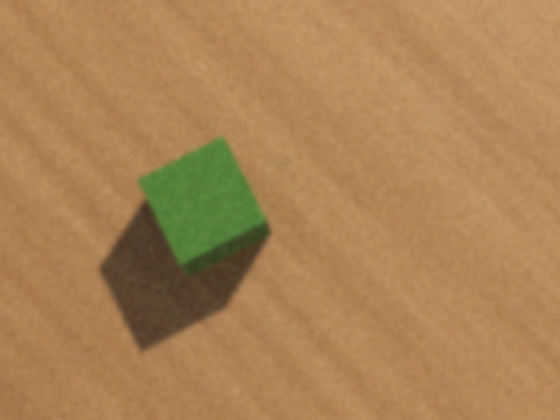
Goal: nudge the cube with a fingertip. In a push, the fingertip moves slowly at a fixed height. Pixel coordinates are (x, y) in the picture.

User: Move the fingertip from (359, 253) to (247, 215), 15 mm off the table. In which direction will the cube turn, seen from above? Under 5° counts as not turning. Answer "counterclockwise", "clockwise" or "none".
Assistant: none
